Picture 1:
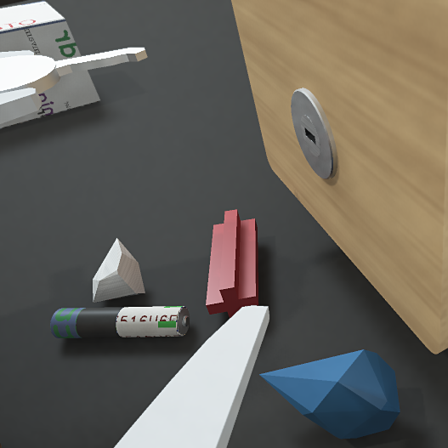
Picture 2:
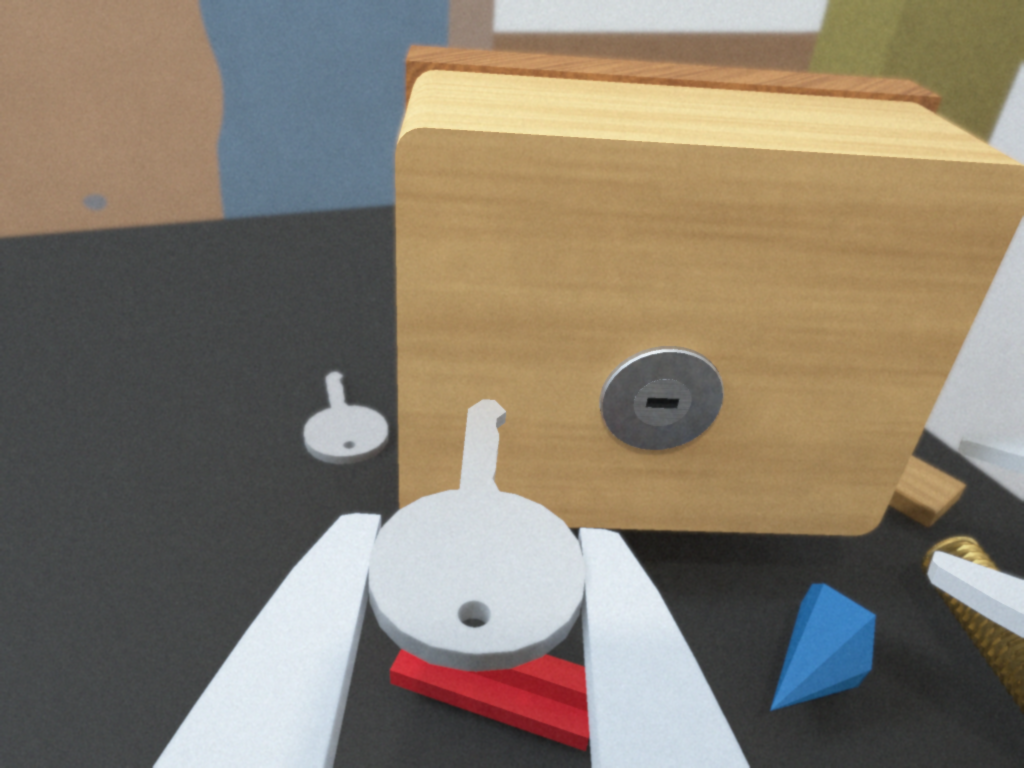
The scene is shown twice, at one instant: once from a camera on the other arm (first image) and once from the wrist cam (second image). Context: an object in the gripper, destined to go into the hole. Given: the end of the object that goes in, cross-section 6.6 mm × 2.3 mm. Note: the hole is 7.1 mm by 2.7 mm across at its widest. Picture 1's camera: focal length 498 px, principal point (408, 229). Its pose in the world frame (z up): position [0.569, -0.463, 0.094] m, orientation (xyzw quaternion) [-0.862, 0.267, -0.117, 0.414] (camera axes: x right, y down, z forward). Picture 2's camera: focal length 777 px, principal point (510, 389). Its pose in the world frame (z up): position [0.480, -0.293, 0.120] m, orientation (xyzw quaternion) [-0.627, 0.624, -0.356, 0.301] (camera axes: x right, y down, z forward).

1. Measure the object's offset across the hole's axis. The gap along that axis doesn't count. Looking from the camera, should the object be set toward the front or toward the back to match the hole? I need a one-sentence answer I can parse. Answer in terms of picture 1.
It should be set toward the front.
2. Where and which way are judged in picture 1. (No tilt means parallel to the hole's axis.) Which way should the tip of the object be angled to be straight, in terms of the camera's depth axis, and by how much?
Away from the camera, 3°
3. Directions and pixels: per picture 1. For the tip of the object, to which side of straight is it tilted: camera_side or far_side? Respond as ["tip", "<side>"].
["tip", "camera_side"]
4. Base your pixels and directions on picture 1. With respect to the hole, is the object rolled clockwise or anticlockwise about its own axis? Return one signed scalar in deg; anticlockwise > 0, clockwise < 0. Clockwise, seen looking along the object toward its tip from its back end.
0
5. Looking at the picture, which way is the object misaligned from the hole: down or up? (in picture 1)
Up
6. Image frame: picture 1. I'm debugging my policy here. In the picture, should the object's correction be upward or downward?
Downward
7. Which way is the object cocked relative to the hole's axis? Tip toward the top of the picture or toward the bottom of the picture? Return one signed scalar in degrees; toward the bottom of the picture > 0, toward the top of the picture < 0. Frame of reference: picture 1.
+1
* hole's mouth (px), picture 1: (310, 136)
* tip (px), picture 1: (145, 52)
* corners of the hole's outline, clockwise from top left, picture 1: (304, 127), (315, 136), (316, 145), (306, 135)
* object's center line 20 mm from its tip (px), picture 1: (69, 67)
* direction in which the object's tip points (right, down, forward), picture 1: [0.86, -0.34, 0.39]
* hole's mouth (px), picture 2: (662, 403)
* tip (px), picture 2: (488, 405)
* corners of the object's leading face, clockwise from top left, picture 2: (483, 399), (495, 400), (494, 411), (482, 410)
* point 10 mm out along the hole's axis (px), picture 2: (671, 431)
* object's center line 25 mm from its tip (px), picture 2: (481, 509)
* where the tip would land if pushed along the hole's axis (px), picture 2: (487, 313)
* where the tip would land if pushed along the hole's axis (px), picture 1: (248, 31)
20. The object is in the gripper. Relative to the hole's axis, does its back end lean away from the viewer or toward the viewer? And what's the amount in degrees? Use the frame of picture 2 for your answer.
toward, 1 deg
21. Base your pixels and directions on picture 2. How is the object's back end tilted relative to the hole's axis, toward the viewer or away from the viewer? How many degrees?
toward, 1 deg
